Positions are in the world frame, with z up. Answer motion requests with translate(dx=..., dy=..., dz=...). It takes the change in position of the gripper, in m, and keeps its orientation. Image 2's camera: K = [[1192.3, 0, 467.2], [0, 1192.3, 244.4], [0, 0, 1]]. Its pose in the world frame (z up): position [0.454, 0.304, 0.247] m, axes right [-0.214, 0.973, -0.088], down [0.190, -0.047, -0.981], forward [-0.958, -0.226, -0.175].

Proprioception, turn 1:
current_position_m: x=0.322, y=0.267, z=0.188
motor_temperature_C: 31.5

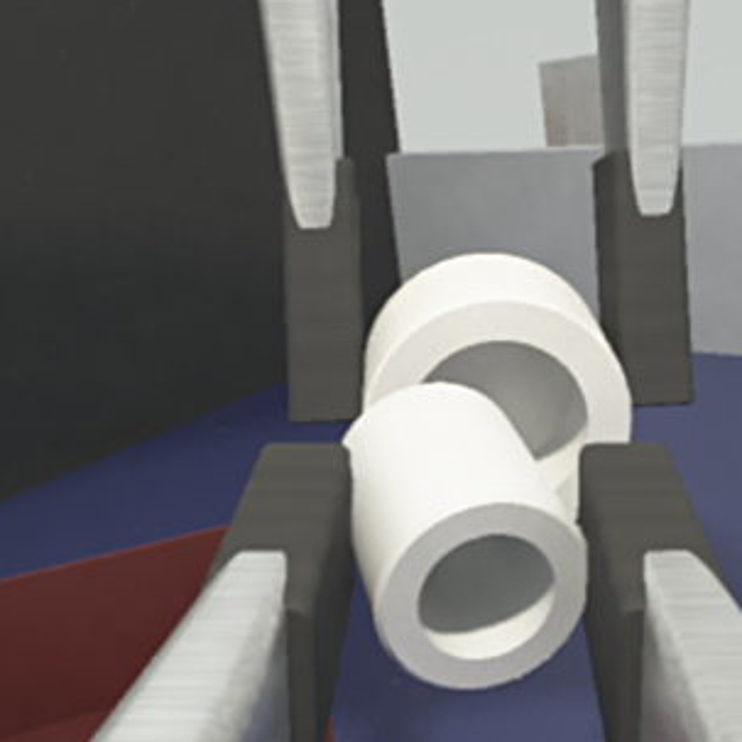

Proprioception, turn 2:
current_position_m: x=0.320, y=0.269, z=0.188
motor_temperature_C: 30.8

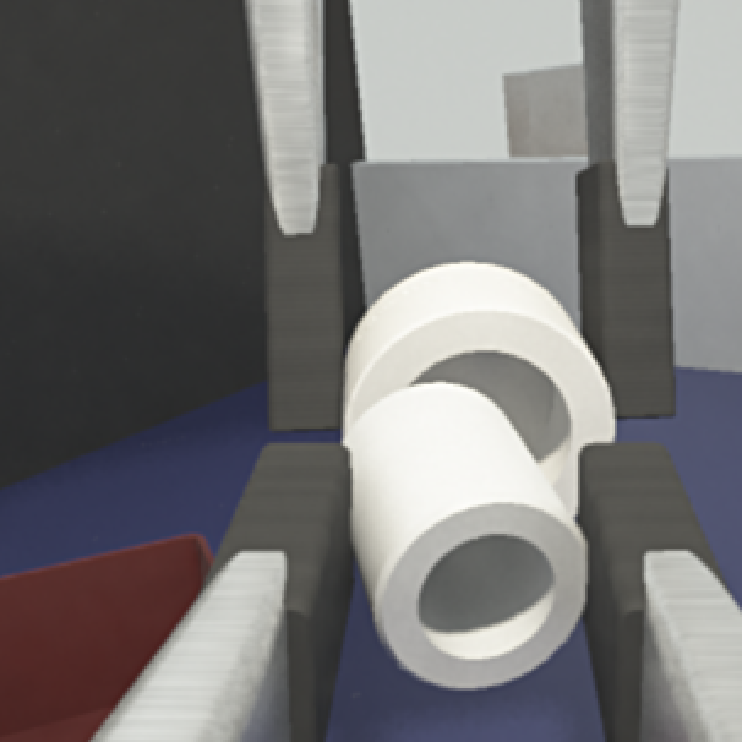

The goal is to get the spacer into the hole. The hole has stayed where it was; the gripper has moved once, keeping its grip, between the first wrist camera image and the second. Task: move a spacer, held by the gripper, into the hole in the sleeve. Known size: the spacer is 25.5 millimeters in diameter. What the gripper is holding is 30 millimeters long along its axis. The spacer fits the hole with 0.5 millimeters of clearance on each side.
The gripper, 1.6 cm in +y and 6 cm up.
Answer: translate(dx=0.000, dy=0.016, dz=0.060)

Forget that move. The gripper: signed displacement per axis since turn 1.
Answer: x=-0.002, y=0.002, z=0.000
